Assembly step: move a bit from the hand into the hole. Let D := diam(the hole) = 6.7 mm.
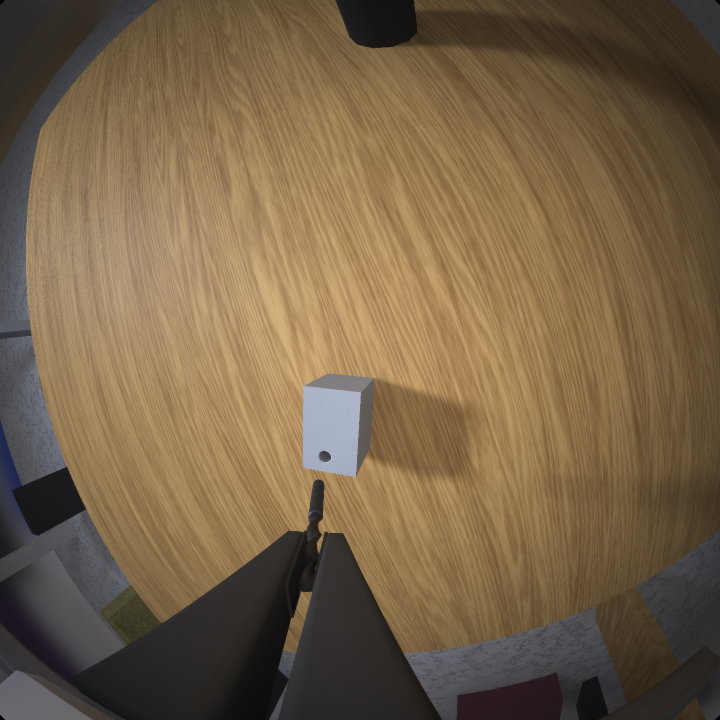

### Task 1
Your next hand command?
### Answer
Swing the bit's back end 17° left and 8° down in the image, pivoting on its leading end. Move the bit 9 mm left and 3 mm down in the image. Then slide it straight in.
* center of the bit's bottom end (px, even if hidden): (318, 484)
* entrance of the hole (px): (324, 457)
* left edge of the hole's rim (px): (319, 456)
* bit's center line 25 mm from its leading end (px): (316, 508)
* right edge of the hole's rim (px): (330, 457)
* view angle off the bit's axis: 21°
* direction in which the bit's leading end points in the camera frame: [-0.09, 0.02, 1.00]
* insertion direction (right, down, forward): [0.21, -0.12, 0.97]
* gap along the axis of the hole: 35 mm
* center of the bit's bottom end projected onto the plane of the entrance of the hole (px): (340, 453)
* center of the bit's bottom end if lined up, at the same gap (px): (300, 487)
